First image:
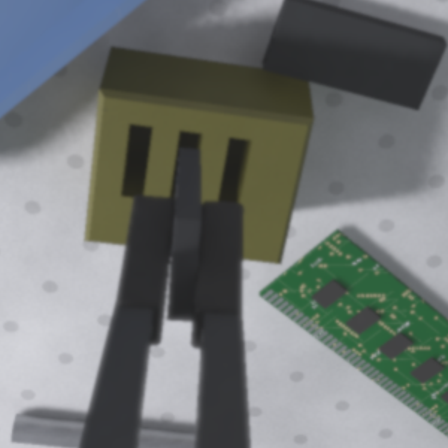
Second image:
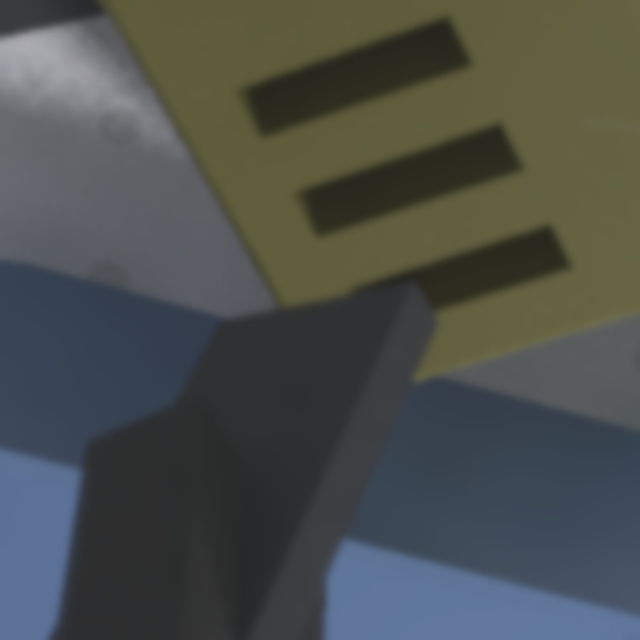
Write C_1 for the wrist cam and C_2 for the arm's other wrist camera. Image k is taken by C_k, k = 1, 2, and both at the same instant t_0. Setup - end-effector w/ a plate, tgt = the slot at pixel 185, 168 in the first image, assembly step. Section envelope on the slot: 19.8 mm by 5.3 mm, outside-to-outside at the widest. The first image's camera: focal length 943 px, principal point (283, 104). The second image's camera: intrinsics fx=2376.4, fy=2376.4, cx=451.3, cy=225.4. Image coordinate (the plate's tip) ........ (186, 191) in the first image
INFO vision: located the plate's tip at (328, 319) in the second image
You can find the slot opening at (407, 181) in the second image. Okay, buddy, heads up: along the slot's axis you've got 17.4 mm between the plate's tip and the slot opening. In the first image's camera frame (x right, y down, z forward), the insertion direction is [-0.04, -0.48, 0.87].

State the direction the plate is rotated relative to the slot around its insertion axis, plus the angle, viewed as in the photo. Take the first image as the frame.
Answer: counterclockwise, 3°
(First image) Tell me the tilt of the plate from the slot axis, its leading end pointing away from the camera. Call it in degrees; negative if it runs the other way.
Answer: 15
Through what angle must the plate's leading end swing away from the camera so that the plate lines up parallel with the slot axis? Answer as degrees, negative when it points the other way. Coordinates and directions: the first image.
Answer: -15
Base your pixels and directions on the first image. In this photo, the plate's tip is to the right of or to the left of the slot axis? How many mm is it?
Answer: 0.7 mm right
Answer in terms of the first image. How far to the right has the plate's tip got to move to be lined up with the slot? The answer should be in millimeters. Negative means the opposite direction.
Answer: -0.7
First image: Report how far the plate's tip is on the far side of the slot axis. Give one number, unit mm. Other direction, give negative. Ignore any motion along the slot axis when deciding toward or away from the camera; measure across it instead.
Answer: -5.6
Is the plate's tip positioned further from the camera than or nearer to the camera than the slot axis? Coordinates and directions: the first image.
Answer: Nearer
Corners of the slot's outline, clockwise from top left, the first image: (179, 130), (202, 133), (191, 205), (168, 202)
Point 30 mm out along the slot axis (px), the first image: (177, 249)
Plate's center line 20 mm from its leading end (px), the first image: (185, 226)
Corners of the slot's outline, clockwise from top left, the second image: (291, 192), (501, 121), (525, 170), (316, 238)
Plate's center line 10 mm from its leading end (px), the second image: (286, 404)
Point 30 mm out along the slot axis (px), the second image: (382, 403)
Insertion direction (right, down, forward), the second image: [0.05, -0.57, 0.82]
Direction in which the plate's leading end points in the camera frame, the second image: [0.29, -0.63, 0.72]
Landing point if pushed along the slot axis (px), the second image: (346, 197)
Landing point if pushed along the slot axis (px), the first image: (190, 148)
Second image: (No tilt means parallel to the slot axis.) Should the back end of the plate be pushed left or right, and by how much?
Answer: Right, 13°
